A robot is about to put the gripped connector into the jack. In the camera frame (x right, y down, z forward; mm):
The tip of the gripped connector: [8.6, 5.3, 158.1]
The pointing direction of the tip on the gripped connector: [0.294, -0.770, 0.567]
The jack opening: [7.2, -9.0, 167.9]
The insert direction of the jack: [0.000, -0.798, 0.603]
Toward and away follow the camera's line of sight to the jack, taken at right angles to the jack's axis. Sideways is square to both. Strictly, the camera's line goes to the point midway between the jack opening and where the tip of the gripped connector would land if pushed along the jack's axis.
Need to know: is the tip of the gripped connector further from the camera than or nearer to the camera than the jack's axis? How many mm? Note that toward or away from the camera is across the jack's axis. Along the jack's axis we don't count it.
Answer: Further, 1 mm
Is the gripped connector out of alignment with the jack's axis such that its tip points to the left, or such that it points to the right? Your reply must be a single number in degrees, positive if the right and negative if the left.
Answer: 17
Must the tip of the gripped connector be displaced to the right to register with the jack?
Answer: No
